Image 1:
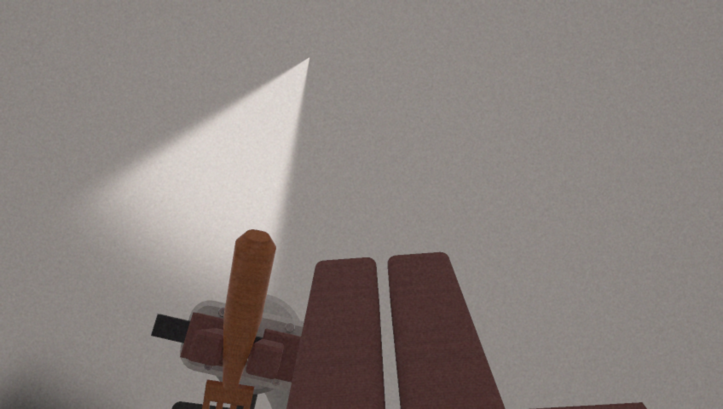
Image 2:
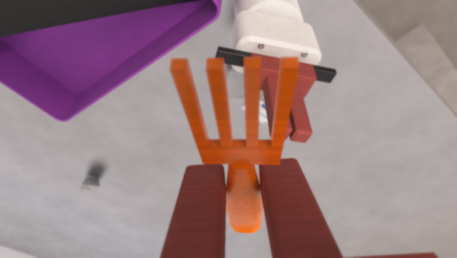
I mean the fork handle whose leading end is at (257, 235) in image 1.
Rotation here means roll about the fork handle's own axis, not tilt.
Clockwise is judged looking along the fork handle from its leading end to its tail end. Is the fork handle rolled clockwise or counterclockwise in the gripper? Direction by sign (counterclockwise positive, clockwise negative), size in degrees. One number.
5
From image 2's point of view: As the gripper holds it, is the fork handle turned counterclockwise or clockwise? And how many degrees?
5 deg clockwise
